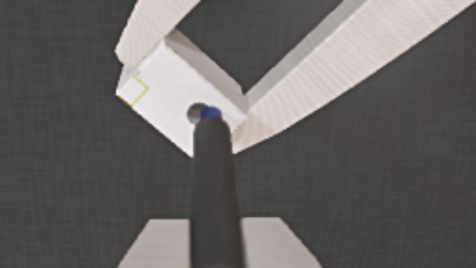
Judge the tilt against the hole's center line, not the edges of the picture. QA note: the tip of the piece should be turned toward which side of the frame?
Left
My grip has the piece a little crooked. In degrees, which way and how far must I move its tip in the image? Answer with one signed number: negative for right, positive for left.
1.7°
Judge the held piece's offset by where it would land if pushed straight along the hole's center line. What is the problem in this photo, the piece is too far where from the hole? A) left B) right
B
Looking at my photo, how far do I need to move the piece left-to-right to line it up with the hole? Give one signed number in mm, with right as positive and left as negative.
-4 mm
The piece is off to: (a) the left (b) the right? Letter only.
b
